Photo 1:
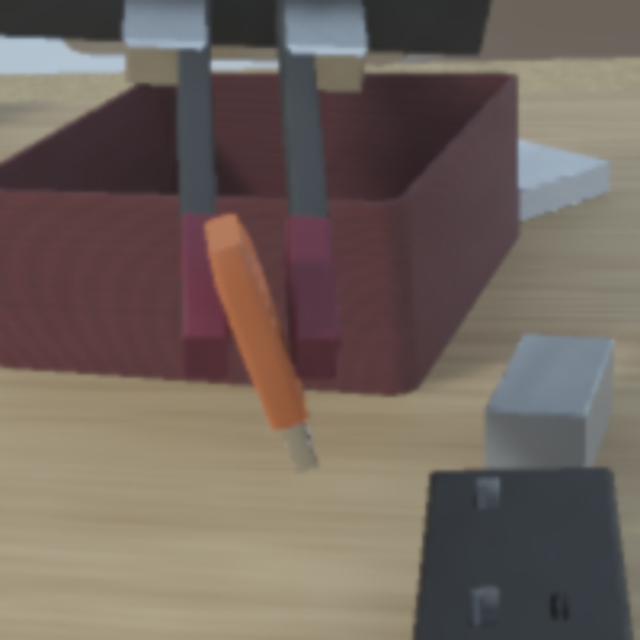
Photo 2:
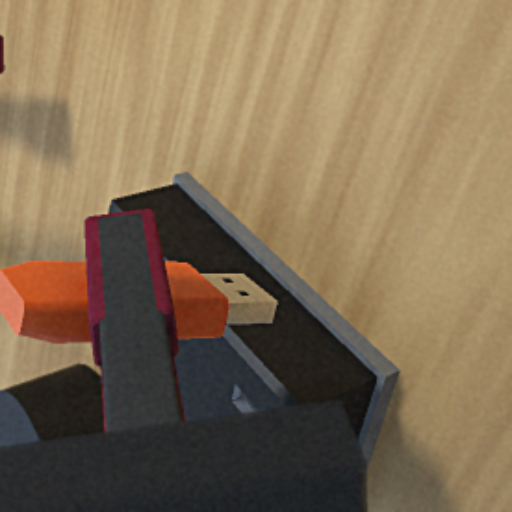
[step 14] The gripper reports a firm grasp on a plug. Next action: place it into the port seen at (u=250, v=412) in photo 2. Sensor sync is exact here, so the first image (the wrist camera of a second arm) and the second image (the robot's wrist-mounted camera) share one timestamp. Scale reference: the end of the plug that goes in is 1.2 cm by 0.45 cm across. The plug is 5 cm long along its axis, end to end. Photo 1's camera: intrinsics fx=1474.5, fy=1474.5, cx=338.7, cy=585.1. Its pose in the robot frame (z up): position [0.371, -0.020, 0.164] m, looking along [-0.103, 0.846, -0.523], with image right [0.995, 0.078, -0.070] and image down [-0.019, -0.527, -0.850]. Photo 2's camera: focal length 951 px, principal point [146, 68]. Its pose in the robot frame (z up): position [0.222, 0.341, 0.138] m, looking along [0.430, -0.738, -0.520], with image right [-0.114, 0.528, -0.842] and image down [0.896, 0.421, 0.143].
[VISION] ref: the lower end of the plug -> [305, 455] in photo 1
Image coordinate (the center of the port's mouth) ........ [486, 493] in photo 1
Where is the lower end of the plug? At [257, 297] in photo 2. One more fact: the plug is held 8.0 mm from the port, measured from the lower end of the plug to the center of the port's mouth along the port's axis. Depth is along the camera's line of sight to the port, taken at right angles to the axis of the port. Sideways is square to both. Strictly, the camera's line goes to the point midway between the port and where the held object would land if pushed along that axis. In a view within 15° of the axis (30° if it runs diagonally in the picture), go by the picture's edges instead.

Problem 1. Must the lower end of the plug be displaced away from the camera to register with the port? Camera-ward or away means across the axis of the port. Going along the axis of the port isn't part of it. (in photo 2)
Yes
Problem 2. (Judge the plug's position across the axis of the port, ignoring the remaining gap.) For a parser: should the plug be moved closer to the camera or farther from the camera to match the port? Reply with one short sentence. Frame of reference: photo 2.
It should be moved farther from the camera.
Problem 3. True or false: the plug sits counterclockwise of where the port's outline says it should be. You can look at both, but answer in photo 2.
True.
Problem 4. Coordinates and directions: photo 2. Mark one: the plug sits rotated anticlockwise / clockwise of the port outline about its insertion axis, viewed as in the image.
anticlockwise
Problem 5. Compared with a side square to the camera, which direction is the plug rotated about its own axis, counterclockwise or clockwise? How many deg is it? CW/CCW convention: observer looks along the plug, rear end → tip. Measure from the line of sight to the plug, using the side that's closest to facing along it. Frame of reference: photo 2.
26 degrees clockwise
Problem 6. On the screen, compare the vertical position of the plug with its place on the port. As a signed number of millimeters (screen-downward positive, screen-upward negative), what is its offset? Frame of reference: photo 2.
-19.8 mm
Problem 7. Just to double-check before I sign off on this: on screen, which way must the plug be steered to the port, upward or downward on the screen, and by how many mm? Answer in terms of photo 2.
Downward, 19.8 mm
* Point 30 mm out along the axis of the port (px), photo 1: [483, 350]
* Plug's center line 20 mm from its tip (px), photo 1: [273, 371]
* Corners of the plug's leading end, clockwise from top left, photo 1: [290, 442], [312, 435], [319, 467], [297, 475]
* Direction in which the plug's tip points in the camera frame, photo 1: [0.28, 0.74, 0.61]
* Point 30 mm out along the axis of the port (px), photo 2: [128, 464]
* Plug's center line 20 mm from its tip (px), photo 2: [165, 299]
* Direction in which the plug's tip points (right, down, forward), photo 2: [0.87, 0.11, 0.48]
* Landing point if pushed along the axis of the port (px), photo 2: [290, 286]
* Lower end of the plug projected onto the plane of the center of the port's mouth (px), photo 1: [308, 490]
